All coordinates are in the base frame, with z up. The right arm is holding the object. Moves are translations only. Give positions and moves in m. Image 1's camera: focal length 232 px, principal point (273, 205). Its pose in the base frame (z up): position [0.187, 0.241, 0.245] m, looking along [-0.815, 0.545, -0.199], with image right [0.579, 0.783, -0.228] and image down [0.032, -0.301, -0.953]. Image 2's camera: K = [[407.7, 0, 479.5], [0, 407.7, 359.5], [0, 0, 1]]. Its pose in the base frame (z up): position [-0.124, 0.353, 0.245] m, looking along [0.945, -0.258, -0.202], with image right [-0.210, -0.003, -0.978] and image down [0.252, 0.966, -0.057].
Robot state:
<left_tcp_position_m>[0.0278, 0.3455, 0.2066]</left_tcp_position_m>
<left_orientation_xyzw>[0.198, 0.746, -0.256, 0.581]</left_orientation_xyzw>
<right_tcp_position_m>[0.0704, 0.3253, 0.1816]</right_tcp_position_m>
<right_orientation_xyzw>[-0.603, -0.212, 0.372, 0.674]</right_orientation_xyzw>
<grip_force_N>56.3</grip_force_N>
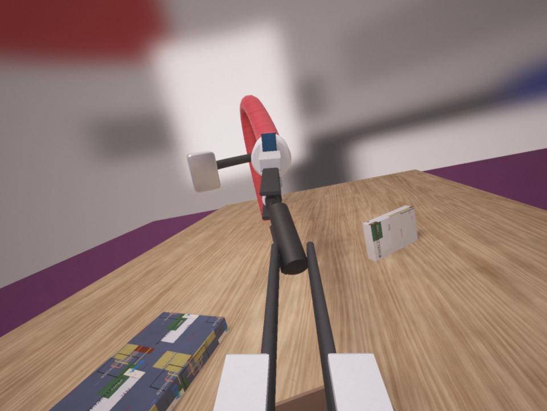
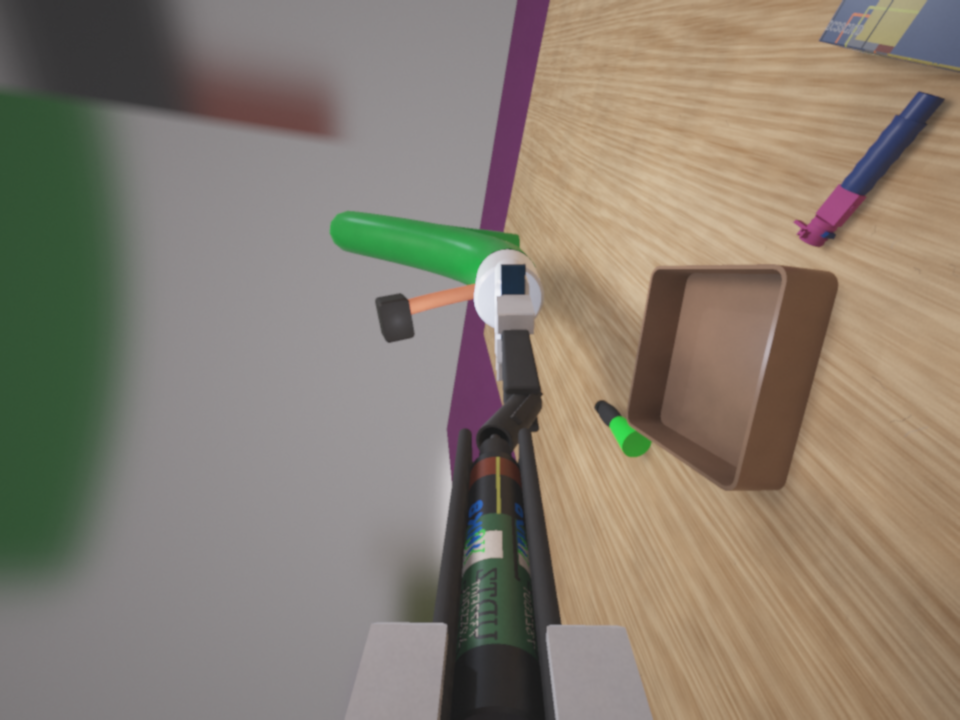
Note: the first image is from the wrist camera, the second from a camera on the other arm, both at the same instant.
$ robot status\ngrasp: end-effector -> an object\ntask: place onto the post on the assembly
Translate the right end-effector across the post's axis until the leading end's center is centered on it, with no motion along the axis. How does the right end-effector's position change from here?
[-0.0029, -0.0037, 0.0003]

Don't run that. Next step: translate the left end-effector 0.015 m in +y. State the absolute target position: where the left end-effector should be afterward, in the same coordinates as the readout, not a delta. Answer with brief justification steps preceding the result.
Now at [0.0278, 0.3455, 0.2066]
Move by [0.0000, 0.0150, 0.0000]
x: 0.0278 + 0.0000 = 0.0278
y: 0.3455 + 0.0150 = 0.3605
z: 0.2066 + 0.0000 = 0.2066
=> [0.0278, 0.3605, 0.2066]
